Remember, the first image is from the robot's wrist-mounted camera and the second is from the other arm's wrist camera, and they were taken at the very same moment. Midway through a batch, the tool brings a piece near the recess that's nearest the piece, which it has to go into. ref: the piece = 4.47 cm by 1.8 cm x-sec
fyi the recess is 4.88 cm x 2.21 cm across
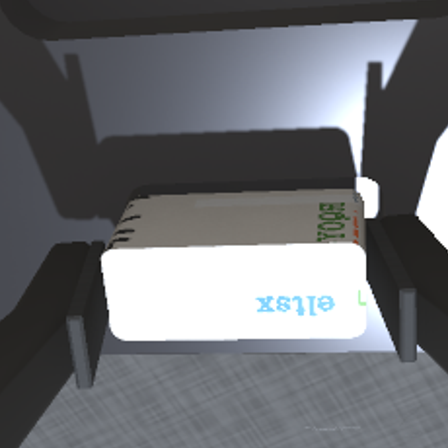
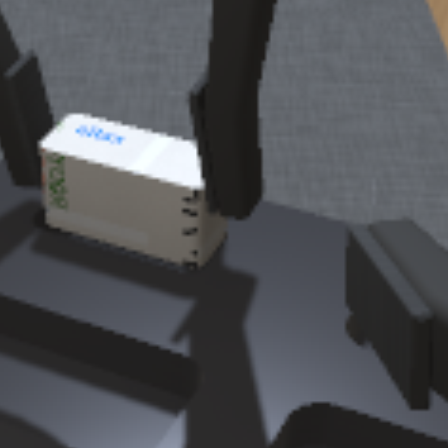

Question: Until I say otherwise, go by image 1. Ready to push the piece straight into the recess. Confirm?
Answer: No. Shift the piece 1.6 mm right. Then slide it straight in.
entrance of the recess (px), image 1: [254, 234]
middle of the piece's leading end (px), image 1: [246, 236]
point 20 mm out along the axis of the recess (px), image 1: [244, 286]
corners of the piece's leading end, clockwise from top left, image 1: [125, 196], [363, 187], [365, 275], [137, 280]
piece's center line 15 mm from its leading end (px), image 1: [238, 271]
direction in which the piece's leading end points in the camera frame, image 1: [0.12, -0.47, 0.87]
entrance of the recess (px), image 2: [129, 227]
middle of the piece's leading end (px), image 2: [134, 226]
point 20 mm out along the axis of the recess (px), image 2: [129, 159]
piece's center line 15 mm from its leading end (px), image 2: [134, 177]
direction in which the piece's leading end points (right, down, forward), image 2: [0.05, 0.76, 0.65]
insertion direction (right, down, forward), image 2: [0.03, 0.78, 0.63]
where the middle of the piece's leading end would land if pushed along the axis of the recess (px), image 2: [134, 228]
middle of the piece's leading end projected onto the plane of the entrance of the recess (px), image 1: [246, 234]
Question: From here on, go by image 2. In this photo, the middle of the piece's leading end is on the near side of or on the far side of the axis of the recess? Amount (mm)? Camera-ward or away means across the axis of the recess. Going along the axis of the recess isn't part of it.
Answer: near side, 0.7 mm
